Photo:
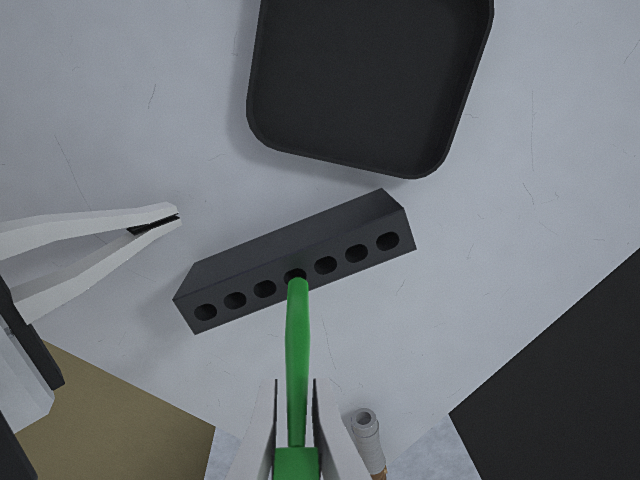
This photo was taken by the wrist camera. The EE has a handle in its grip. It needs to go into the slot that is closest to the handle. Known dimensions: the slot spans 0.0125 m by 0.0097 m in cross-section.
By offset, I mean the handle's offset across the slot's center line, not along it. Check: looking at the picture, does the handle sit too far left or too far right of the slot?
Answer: Too far right

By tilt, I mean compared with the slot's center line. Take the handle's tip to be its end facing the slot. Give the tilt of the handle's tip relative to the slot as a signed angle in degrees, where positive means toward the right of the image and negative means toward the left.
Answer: +2°

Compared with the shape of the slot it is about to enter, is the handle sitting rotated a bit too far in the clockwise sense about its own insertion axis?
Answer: Yes

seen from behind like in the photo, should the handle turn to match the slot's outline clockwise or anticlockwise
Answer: anticlockwise
